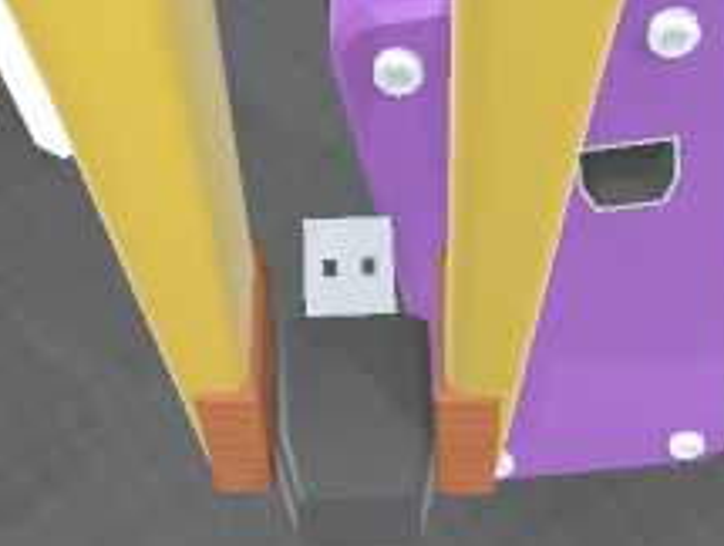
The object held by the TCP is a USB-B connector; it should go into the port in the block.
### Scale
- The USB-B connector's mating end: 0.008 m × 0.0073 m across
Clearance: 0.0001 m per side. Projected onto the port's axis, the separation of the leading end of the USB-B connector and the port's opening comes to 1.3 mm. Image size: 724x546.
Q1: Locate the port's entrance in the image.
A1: (628, 175)
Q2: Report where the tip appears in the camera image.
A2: (349, 243)
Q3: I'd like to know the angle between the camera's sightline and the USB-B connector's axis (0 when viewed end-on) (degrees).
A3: 50°
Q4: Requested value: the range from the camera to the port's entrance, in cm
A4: 15.1 cm
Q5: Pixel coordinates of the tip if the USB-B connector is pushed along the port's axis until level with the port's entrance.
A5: (349, 232)
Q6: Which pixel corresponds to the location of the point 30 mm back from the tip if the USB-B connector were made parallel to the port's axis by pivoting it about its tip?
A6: (346, 527)
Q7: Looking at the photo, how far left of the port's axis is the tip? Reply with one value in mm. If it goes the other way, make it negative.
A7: 25.8
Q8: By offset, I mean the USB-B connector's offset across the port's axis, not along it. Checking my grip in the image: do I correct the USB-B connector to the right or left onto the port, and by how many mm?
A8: Right, 25.8 mm
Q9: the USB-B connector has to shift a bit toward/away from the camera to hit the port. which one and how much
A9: toward, 5.9 mm
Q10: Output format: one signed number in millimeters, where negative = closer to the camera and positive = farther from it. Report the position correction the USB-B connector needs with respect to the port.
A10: -5.9
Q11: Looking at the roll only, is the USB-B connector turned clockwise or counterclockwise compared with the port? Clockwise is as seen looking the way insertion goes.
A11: clockwise
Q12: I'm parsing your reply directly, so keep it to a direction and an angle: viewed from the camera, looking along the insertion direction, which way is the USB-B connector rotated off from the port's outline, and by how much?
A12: clockwise 10°
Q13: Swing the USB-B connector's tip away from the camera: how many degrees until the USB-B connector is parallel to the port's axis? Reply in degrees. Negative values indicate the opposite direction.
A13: -1
